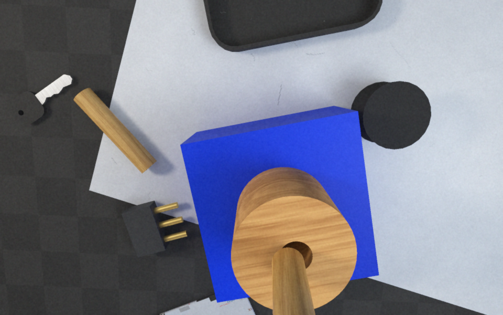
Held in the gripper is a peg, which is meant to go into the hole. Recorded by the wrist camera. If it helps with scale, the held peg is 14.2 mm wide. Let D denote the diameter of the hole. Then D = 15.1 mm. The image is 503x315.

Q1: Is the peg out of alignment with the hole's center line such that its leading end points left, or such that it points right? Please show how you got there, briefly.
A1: Leading end at (287, 262)
30 mm back along its center line: (292, 304)
If it were straight, that would be at (296, 304)
The difference has a component of 3.4 px left
At about 2.81 px/mm, that's 3.4 / 2.81 = 1.2 mm
Its back end leans asin(1.2 / 30) = 2° that way, so its leading end points right
=> Right
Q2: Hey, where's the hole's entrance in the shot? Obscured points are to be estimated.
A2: (295, 256)
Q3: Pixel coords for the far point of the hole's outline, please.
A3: (299, 271)
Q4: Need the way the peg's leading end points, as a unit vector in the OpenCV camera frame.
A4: [0.05, -0.20, 0.98]
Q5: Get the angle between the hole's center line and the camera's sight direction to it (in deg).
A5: 28
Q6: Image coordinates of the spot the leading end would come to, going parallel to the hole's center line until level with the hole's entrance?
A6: (287, 258)
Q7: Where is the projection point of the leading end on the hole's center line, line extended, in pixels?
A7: (296, 260)
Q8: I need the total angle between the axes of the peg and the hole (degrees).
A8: 2
